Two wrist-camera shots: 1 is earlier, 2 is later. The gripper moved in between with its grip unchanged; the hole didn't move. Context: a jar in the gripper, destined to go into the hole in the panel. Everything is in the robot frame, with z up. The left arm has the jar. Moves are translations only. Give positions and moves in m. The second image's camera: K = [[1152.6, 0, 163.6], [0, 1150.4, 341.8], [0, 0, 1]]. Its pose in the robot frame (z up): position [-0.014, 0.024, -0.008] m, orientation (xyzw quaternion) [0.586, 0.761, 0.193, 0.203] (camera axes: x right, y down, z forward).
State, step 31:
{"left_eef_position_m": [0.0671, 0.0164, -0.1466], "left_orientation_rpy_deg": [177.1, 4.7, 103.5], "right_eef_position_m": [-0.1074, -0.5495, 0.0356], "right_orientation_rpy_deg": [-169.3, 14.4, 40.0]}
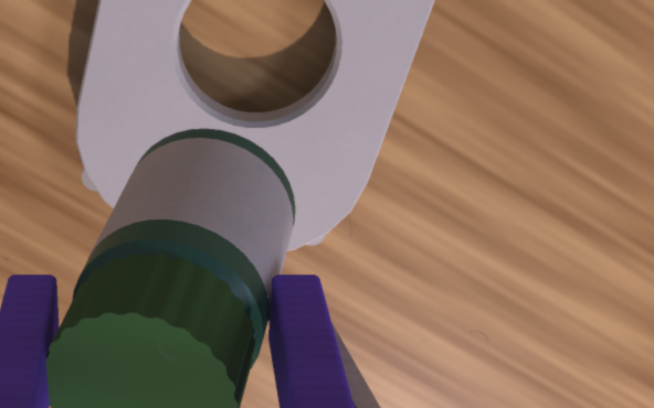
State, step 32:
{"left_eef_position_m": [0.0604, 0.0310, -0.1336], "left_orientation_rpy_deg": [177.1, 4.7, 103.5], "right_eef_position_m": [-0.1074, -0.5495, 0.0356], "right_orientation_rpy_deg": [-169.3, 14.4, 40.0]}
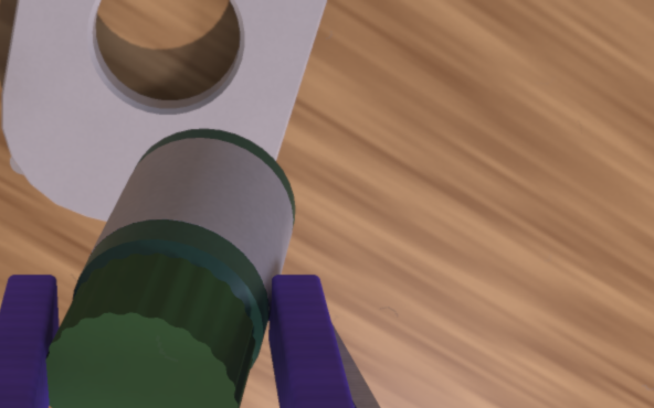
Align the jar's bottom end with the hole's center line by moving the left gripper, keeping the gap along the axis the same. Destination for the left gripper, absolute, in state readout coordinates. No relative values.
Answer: [0.0550, 0.0187, -0.1336]

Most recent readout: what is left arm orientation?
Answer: [177.1, 4.7, 103.5]

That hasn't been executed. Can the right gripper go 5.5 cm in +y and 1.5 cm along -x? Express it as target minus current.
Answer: [-0.0150, 0.0550, 0.0000]
